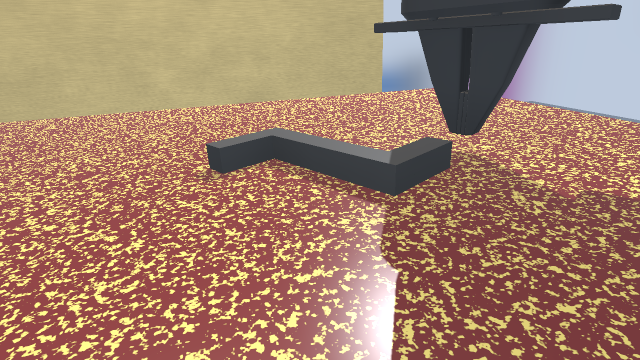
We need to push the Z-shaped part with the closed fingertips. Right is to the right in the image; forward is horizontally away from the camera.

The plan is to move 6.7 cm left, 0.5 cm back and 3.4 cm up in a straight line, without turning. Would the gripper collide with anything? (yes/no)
no
